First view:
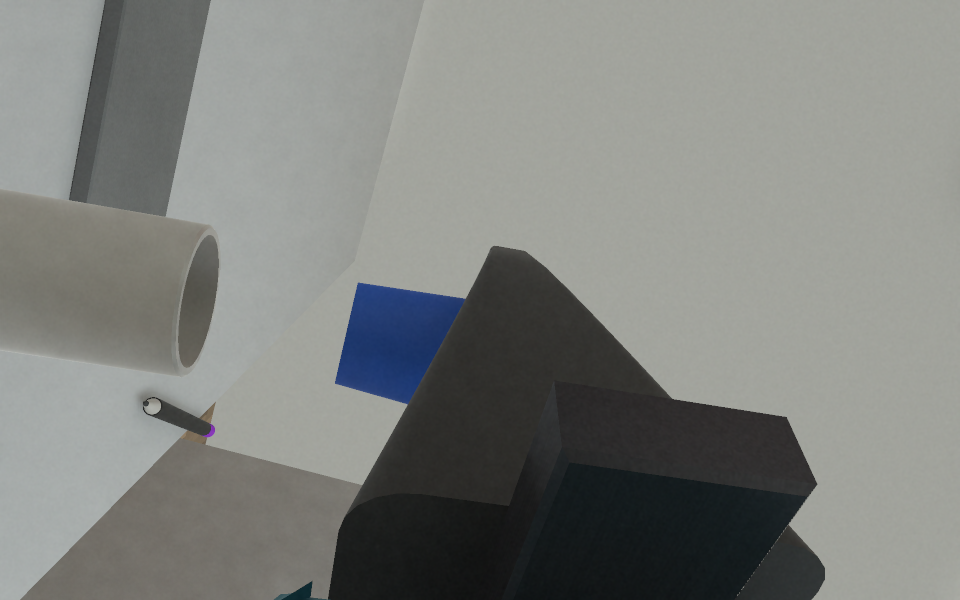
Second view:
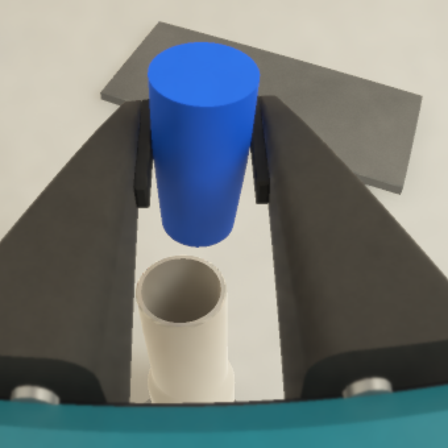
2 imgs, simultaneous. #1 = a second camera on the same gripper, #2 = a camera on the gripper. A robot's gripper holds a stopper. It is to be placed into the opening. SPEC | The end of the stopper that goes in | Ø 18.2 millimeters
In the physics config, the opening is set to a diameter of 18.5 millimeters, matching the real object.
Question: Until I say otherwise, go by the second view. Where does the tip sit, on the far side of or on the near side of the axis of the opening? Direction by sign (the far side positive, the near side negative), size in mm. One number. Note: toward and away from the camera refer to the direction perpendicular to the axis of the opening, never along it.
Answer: 3.6

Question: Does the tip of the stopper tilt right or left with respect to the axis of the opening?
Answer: left

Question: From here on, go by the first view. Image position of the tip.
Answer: (346, 332)

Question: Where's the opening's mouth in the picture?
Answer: (199, 301)

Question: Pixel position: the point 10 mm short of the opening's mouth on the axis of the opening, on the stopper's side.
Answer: (273, 313)

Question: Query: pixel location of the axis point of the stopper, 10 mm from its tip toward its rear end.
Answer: (412, 346)

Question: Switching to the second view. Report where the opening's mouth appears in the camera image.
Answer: (181, 289)

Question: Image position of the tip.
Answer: (197, 219)

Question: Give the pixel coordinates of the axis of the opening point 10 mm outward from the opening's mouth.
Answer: (178, 263)

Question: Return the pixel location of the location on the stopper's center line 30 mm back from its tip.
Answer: (202, 107)

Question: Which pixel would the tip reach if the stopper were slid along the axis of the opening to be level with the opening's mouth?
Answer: (201, 275)

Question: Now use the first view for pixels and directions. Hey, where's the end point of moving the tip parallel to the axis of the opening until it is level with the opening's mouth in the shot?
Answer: (208, 310)
